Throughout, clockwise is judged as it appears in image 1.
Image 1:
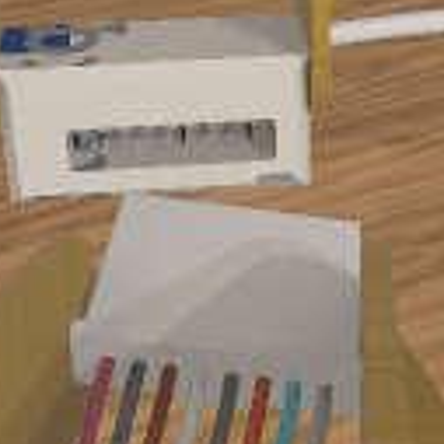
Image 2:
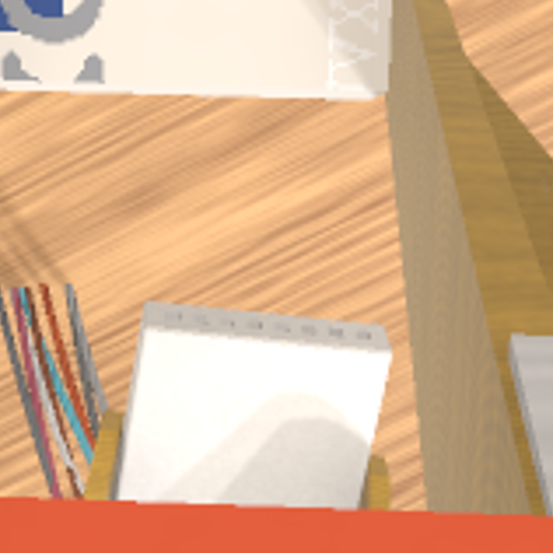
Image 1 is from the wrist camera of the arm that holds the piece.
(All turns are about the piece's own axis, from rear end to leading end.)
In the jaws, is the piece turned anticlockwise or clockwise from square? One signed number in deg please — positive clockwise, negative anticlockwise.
7
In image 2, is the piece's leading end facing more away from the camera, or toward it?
Toward
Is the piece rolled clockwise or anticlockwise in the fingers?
Clockwise
